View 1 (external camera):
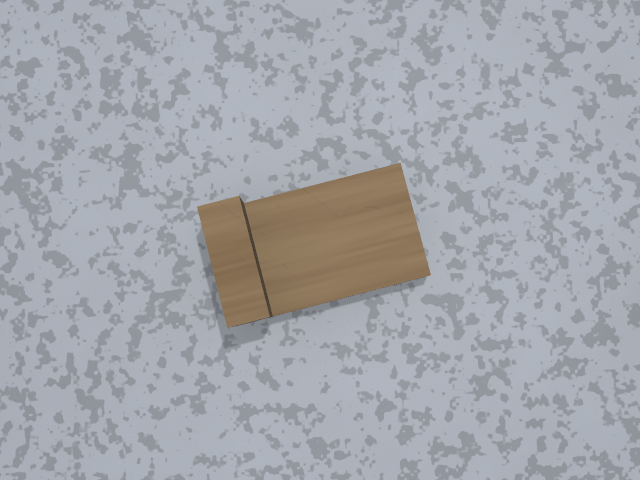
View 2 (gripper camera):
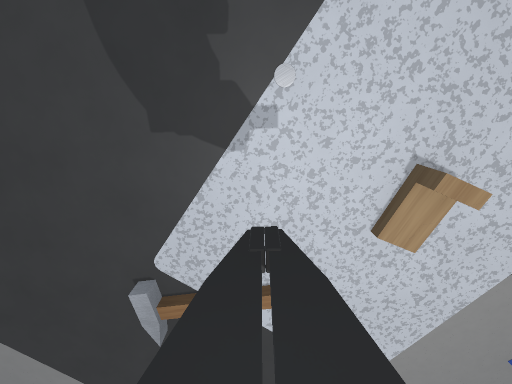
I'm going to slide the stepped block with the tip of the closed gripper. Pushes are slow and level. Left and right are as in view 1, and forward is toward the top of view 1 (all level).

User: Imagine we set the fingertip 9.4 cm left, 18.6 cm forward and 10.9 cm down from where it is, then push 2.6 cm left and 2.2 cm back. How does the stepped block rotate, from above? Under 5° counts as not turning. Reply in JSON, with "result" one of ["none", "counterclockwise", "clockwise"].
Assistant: {"result": "counterclockwise"}
